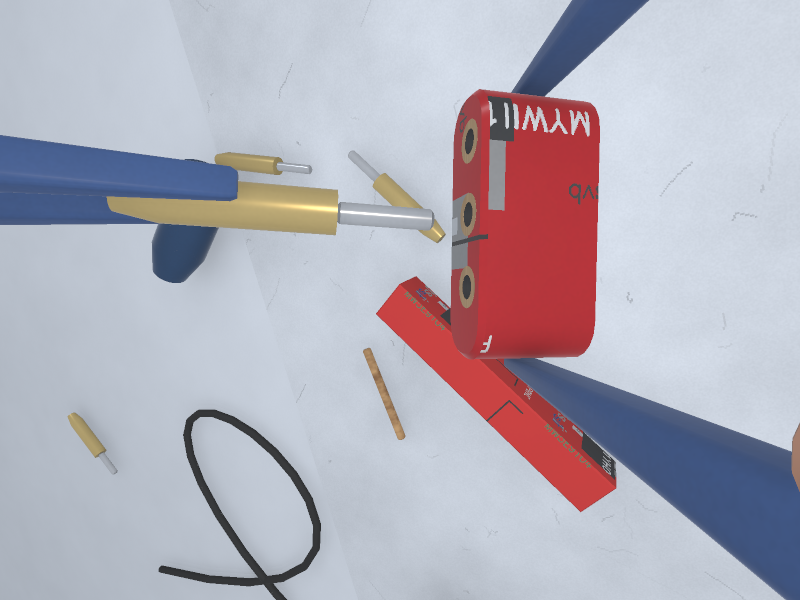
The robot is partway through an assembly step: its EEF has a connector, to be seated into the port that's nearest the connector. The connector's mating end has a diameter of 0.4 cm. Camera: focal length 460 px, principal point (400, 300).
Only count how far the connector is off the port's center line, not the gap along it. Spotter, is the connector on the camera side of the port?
No

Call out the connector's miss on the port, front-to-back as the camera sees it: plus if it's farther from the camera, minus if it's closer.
+3.7 mm

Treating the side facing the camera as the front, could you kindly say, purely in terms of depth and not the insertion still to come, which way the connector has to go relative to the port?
Toward the front

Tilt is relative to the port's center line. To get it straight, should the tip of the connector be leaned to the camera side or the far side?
Lean it 2° to the far side.

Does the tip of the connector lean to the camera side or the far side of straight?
It leans to the camera side, by 2°.

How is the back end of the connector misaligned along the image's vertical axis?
Tilted up

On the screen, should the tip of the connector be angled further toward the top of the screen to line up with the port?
Yes

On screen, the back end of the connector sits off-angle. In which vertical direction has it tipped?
Up

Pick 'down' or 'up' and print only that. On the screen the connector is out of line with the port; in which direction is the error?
down

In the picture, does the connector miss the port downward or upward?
It misses downward in the picture.

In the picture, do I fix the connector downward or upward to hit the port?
Fix it upward in the picture.
